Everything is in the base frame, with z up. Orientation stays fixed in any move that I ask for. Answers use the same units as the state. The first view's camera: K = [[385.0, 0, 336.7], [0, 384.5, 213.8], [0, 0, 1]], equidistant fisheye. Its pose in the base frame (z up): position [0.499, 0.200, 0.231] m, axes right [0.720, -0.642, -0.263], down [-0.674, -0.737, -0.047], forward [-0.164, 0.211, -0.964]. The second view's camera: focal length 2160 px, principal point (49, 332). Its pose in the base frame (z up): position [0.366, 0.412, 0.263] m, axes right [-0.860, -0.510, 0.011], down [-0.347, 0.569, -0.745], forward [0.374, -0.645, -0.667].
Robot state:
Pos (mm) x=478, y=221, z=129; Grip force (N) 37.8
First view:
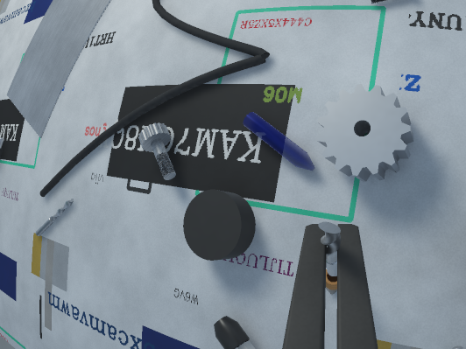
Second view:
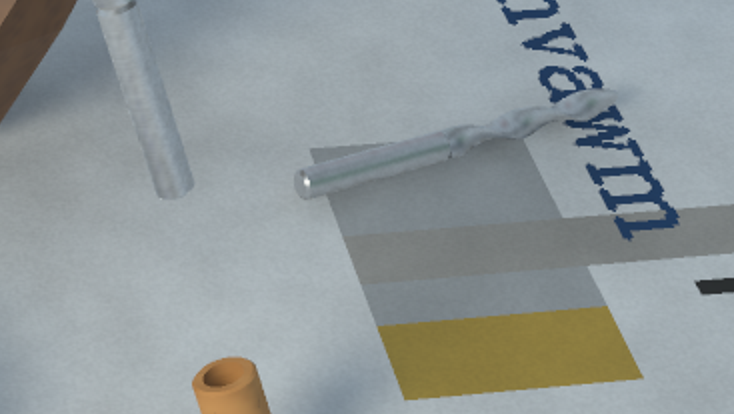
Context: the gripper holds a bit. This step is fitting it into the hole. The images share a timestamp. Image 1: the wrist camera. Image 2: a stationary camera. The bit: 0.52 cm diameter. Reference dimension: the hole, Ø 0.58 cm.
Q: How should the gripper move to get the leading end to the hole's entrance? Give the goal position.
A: x=469, y=222, z=103
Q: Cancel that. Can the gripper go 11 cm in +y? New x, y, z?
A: x=478, y=331, z=129
